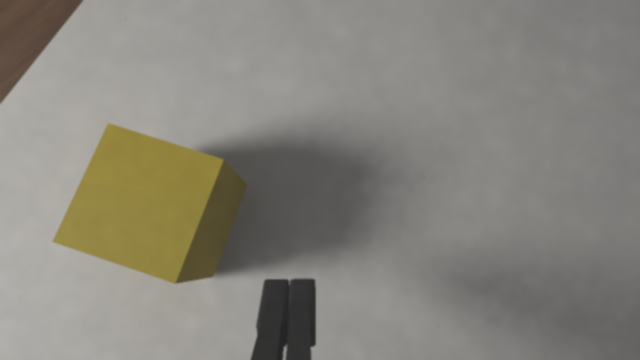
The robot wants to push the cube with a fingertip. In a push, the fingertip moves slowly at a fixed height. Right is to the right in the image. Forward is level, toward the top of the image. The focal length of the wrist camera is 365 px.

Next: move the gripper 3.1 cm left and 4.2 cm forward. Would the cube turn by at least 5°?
Yes.
